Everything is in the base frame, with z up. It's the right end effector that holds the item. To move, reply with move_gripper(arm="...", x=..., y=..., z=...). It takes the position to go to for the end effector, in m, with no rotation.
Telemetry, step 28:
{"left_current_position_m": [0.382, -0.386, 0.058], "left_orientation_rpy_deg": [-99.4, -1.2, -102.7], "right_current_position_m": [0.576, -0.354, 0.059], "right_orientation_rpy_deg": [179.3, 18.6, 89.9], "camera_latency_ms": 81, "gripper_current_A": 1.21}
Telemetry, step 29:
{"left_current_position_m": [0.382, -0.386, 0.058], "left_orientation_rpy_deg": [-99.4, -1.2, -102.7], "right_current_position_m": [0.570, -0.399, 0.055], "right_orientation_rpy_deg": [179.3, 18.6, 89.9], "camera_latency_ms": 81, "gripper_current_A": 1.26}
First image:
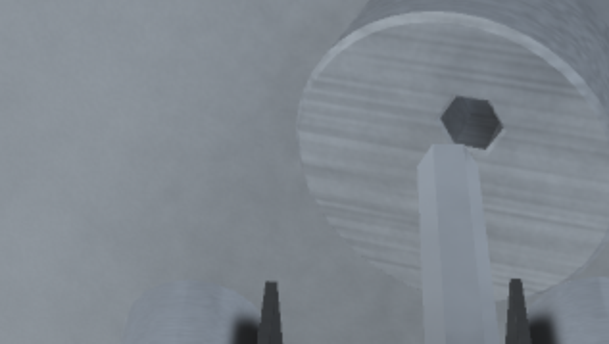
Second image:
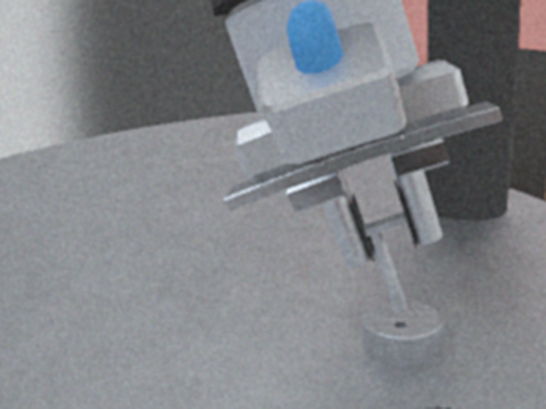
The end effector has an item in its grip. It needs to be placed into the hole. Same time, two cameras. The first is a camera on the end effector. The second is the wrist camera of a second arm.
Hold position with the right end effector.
move_gripper(arm="right", x=0.570, y=-0.399, z=0.055)

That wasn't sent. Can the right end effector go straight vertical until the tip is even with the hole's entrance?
move_gripper(arm="right", x=0.570, y=-0.399, z=0.048)
